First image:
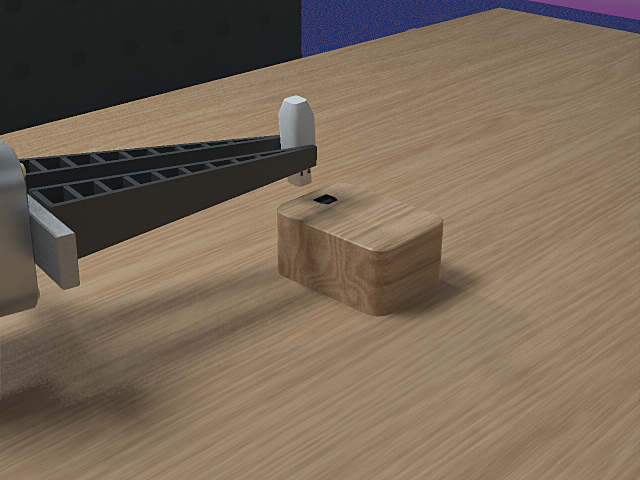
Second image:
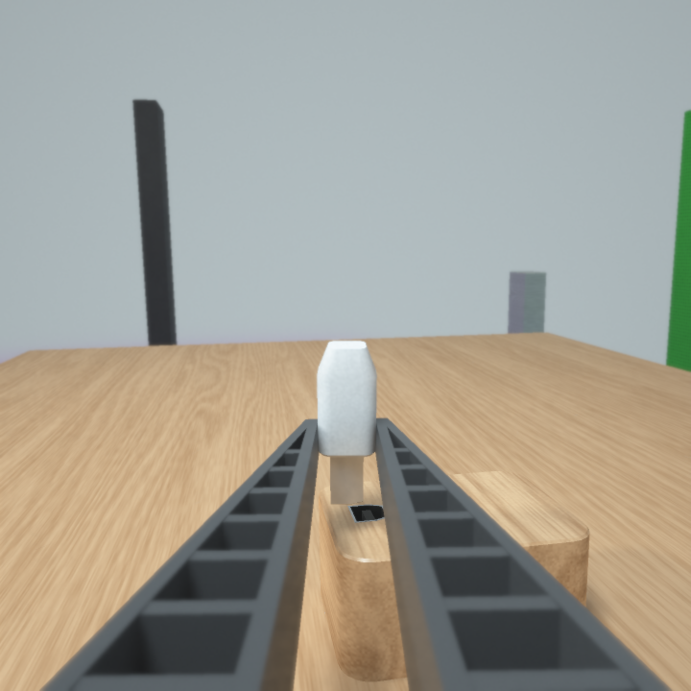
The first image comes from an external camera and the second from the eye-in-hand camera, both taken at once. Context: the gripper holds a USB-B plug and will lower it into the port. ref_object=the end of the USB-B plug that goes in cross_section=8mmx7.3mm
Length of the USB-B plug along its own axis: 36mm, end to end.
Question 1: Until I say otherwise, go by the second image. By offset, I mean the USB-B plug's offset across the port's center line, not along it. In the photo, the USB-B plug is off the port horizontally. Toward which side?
The left side
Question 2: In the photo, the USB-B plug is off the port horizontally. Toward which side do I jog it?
The right side
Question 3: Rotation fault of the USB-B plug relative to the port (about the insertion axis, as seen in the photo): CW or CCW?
CW
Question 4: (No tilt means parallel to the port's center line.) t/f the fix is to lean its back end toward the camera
false
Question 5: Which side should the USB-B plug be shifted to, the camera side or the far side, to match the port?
The far side, 9.0 mm.
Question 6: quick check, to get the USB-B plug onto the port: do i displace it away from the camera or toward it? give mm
away from the camera, 9.0 mm
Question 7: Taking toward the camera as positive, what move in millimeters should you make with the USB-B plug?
-9.0 mm
